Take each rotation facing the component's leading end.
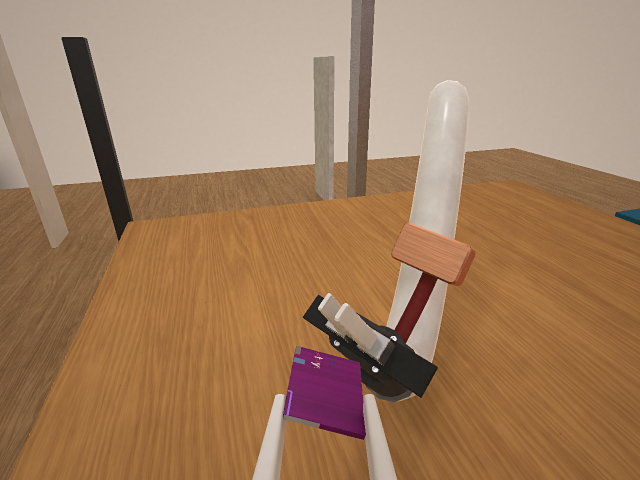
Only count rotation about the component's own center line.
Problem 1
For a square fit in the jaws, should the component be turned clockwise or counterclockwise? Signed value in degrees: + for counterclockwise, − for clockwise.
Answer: -16
